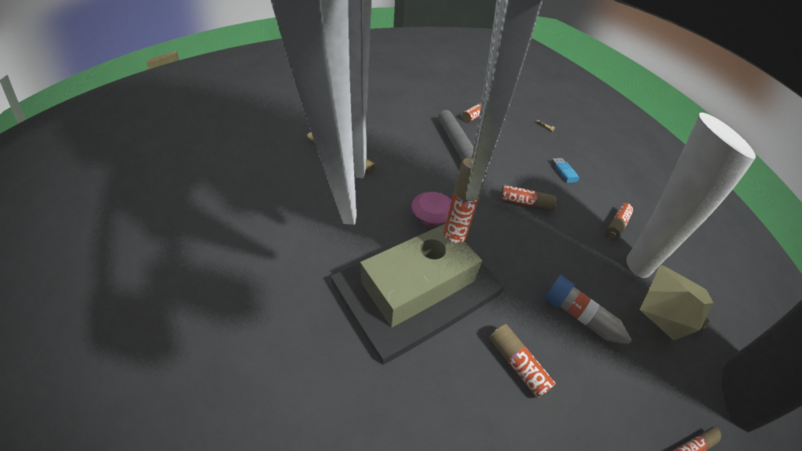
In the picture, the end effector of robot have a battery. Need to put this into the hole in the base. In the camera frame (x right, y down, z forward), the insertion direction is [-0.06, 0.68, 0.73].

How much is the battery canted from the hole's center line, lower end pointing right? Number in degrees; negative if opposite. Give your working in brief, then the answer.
Lower end at (454, 234)
20 mm back along its center line: (462, 209)
If it were straight, that would be at (460, 211)
The difference has a component of 1.1 px right
At about 1.76 px/mm, that's 1.1 / 1.76 = 0.6 mm
Its rear end leans asin(0.6 / 20) = 2° that way, so its lower end points left
Answer: -2
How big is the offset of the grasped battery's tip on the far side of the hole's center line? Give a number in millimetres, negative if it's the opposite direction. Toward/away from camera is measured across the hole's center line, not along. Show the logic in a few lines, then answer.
Lower end at (454, 234), hole at (433, 249)
Gap along the axis ≈ 13.1 mm
Pushed straight in, it lands at (451, 248)
Its miss has a component of 4.6 px farther from the camera
Scale that way ≈ 1.21 px/mm
Offset = 4.6 / 1.21 = 3.8 mm
Answer: 3.8
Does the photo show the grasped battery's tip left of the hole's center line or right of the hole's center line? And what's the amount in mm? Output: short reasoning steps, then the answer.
Lower end at (454, 234), hole at (433, 249)
Gap along the axis ≈ 13.1 mm
Pushed straight in, it lands at (451, 248)
Its miss has a component of 17.3 px right
Scale that way ≈ 1.59 px/mm
Offset = 17.3 / 1.59 = 10.9 mm
Answer: right, 10.9 mm
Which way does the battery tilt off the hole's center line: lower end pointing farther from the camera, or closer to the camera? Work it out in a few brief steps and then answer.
If it were straight, the battery would be seen about 43° from end-on
It's seen about 50° from end-on
Its rear end leans 50 - 43 = 7° farther from the camera, so its lower end points closer to the camera
Answer: closer
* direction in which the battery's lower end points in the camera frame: [-0.12, 0.75, 0.65]
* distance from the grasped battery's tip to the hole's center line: 11.5 mm
